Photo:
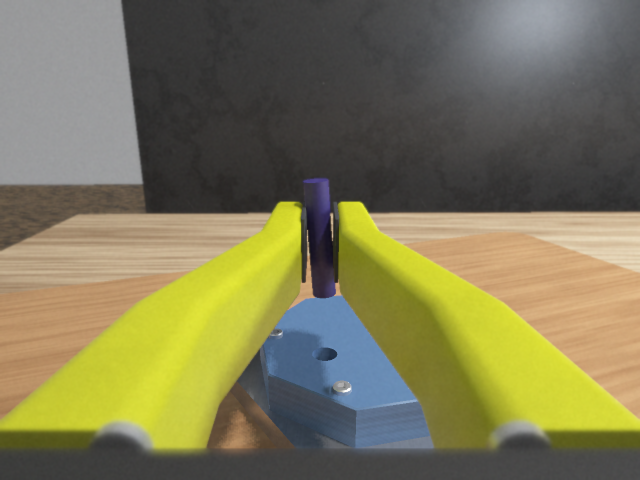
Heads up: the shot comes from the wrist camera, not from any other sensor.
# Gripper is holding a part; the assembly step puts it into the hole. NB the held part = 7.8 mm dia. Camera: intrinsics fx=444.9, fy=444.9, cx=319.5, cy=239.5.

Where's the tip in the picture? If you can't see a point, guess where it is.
(324, 293)
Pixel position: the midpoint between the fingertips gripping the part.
(319, 231)
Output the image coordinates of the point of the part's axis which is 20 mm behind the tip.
(319, 236)
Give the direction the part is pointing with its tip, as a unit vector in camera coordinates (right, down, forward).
[0.07, 0.95, 0.29]
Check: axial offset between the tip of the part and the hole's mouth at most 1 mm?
no
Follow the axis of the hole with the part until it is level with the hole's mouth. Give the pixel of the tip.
(324, 355)
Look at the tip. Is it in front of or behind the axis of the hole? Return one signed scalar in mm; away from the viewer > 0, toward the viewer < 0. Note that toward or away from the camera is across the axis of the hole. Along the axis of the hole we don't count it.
-1
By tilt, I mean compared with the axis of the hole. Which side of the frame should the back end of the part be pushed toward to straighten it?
Right
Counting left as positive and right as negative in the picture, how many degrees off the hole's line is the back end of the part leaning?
4°
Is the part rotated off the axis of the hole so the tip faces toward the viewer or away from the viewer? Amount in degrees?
0 degrees
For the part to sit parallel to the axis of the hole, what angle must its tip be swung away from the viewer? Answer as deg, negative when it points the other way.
0
